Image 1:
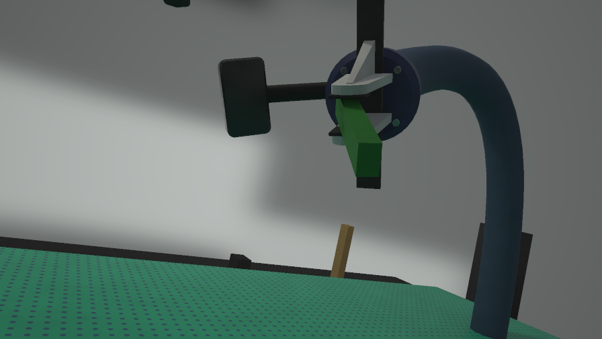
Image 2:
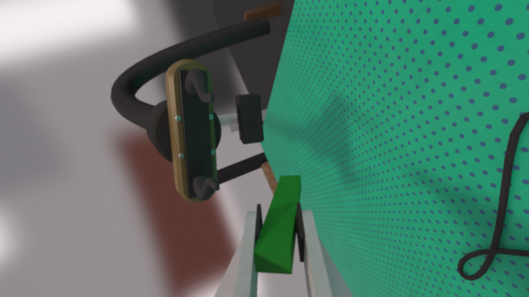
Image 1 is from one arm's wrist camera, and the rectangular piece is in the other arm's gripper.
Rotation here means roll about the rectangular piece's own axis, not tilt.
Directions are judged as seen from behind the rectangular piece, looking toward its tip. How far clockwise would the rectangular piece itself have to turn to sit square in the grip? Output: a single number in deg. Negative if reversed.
3.1
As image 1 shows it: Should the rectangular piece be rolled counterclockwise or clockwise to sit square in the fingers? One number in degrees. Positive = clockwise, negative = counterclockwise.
-3.1
